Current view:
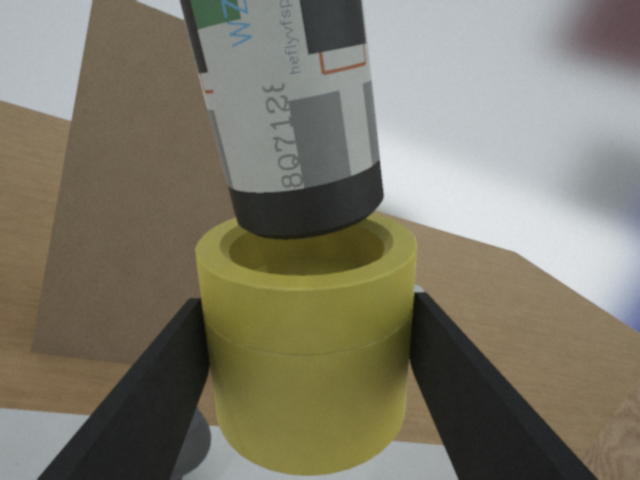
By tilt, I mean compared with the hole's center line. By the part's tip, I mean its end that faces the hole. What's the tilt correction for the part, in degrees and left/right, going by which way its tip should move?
9° left
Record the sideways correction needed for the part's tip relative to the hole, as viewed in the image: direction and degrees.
Left, 9°
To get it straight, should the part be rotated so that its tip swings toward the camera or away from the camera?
Toward the camera
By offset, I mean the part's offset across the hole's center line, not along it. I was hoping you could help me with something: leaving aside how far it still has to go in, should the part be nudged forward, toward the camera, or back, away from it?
forward
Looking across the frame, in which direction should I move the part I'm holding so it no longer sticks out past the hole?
To the left.
